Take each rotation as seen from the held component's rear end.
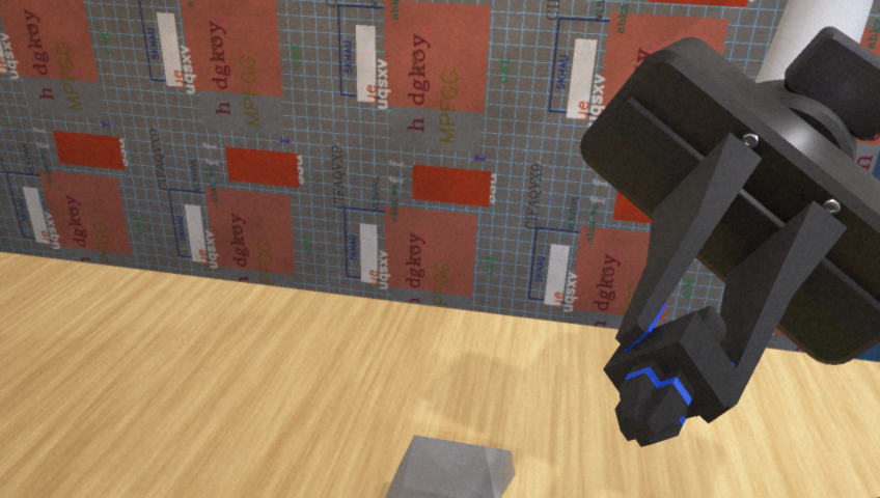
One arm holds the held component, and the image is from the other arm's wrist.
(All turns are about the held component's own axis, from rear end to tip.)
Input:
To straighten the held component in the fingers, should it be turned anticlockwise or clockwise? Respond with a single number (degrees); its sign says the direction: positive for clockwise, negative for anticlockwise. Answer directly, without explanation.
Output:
+16
